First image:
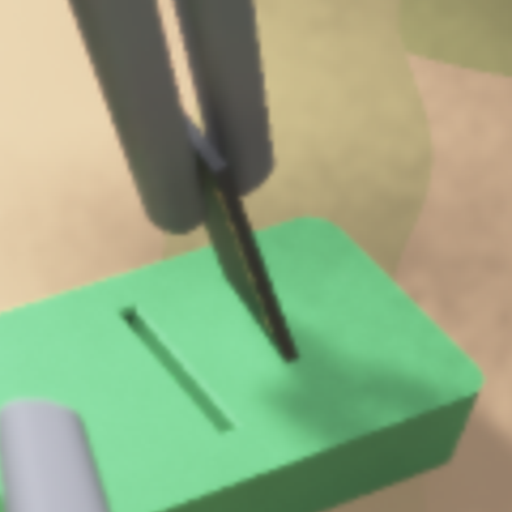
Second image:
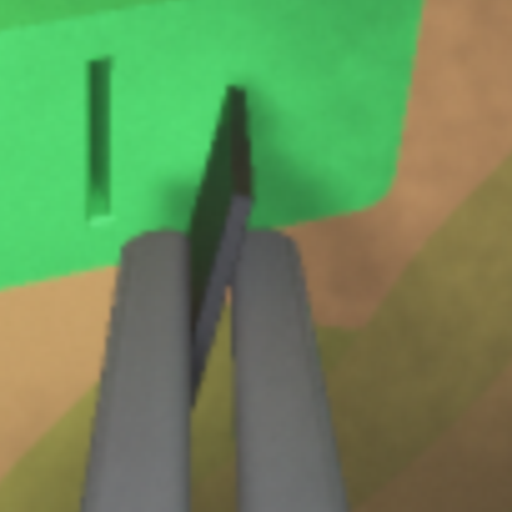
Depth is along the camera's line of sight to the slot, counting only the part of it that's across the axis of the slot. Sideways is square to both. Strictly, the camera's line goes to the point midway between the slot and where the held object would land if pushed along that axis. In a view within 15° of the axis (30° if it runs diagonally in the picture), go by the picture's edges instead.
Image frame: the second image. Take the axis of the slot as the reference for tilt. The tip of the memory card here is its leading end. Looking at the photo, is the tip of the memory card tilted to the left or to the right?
To the right.
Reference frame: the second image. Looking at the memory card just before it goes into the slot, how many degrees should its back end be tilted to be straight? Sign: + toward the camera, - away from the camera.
-27°
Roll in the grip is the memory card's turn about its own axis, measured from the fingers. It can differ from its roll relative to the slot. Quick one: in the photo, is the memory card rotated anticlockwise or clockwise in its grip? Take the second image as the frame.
It's rotated clockwise in its grip.
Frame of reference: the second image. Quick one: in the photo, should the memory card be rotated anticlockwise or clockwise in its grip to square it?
It should be rotated anticlockwise in its grip.
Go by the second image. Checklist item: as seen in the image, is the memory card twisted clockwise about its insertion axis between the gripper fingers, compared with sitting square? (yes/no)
Yes
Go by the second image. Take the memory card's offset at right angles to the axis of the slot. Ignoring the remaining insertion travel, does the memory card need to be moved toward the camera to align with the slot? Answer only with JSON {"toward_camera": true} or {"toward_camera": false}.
{"toward_camera": true}
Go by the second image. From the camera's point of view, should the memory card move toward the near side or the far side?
Toward the near side.
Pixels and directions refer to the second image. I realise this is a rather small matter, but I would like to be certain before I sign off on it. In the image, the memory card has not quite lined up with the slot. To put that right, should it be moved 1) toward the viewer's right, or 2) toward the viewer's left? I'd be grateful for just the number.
2
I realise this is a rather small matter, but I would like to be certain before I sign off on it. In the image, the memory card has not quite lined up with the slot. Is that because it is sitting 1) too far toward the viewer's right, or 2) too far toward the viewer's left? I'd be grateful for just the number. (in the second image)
1
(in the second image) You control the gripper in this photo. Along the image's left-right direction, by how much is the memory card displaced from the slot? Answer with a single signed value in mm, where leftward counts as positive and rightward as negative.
-9 mm
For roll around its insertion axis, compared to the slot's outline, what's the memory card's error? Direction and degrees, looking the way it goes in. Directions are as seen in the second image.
Clockwise 15°
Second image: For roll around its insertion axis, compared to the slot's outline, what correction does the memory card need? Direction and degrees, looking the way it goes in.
Counterclockwise 15°
